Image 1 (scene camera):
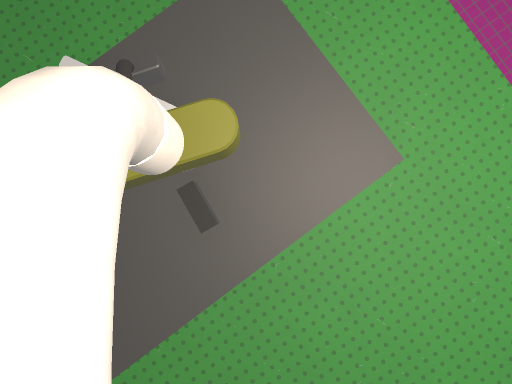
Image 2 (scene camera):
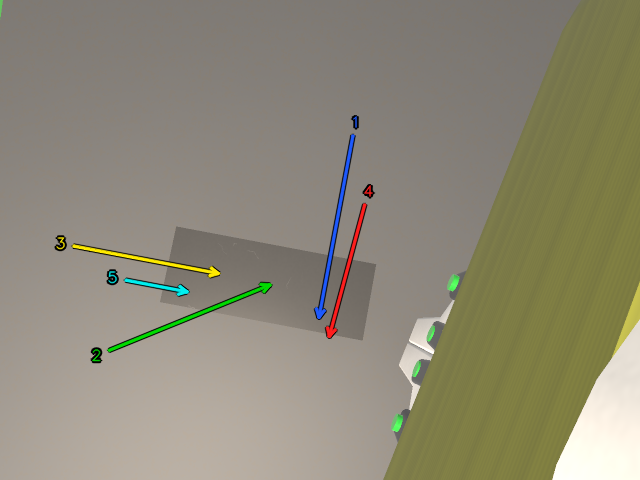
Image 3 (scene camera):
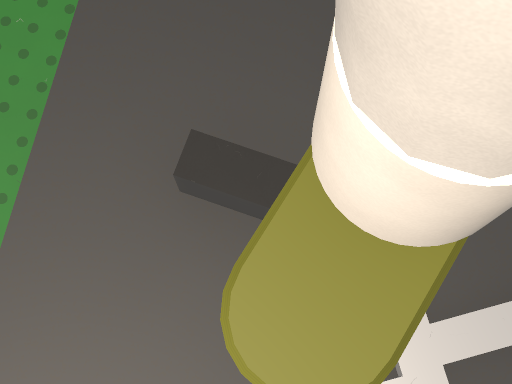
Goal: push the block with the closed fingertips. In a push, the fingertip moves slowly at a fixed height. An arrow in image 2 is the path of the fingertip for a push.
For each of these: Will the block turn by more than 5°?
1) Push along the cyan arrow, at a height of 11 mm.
No
